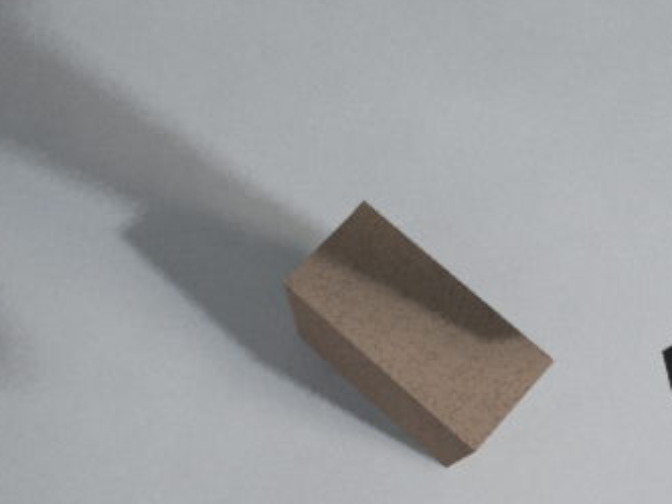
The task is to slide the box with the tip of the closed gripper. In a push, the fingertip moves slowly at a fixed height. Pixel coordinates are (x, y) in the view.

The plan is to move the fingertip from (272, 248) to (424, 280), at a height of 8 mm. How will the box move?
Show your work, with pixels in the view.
In the view, it goes mostly right.
The center of mass is at (408, 347). Projected to the push's height, it's at (404, 361).
The push's line passes above the center of mass.
Pushing right, above the center of mass, turns it clockwise.
Answer: It slides, and turns clockwise by about 40° (seen from above).
